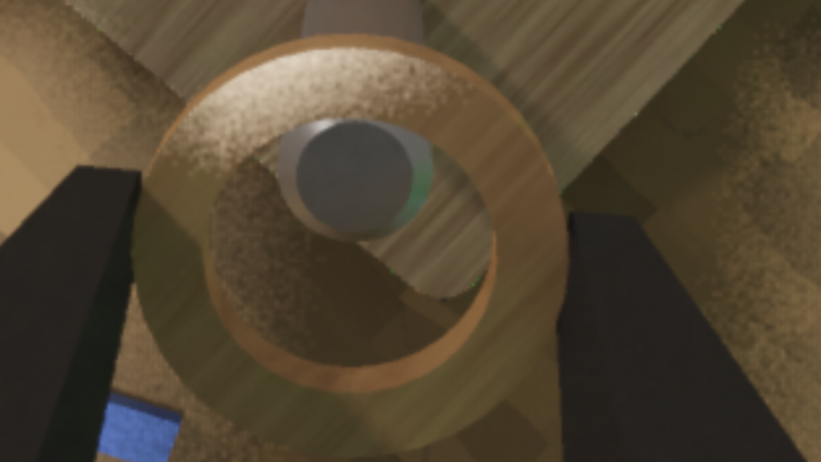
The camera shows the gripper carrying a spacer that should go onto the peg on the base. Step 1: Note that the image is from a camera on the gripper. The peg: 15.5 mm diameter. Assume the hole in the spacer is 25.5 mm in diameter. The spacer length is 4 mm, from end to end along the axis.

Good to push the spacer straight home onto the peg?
Yes. It's lined up and straight, so push it straight on.
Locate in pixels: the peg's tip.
[354, 177]
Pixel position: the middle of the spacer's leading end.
[350, 236]
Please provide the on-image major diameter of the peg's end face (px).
117 px
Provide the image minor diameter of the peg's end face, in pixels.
110 px
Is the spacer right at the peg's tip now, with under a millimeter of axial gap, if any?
No
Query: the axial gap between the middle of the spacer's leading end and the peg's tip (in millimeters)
13 mm
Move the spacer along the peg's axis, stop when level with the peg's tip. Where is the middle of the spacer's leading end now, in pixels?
[354, 177]
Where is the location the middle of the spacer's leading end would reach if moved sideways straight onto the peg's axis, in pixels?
[350, 236]
